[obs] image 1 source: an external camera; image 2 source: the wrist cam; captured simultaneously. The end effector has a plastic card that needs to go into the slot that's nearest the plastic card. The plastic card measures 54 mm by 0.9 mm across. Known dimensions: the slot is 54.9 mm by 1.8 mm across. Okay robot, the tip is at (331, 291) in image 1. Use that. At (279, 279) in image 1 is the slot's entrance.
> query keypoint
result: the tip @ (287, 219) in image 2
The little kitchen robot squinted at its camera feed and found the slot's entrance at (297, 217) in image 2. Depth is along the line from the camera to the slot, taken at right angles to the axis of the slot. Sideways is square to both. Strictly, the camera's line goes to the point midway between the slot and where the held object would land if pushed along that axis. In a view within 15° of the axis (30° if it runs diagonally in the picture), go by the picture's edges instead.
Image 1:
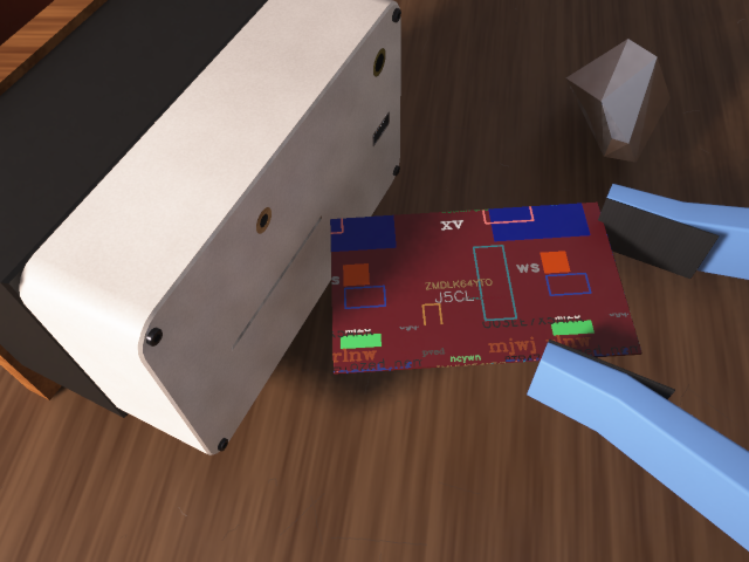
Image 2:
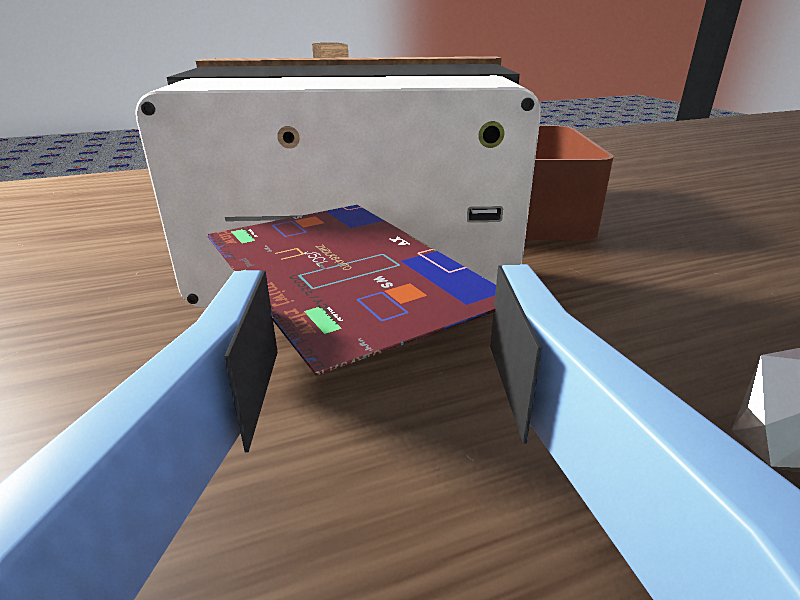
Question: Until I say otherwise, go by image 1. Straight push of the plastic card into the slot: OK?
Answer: Not yet. Tilt the plastic card's back end 26° toward the bottom of the picture and 14° to the near side, pivoting on its tip. Move the plastic card 2.8 mm toward the bottom of the picture and 6.0 mm to the far side. Then push it straight in.
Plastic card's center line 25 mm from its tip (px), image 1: (415, 285)
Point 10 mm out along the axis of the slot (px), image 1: (307, 290)
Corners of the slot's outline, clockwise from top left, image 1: (320, 216), (321, 219), (233, 349), (232, 346)
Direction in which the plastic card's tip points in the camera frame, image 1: [-1.00, 0.06, 0.00]
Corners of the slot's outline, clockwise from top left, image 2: (226, 216), (367, 214), (367, 218), (226, 221)
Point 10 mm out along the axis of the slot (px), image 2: (293, 227)
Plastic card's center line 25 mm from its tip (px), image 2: (316, 243)
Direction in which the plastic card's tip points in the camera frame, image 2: [-0.53, -0.41, 0.74]
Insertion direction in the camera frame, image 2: [-0.04, -0.49, 0.87]
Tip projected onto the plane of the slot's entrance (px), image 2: (295, 201)
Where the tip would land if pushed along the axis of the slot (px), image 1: (276, 267)
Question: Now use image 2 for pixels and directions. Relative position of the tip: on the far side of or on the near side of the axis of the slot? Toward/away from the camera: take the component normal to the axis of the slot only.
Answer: Near side
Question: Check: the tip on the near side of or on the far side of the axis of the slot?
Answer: Near side
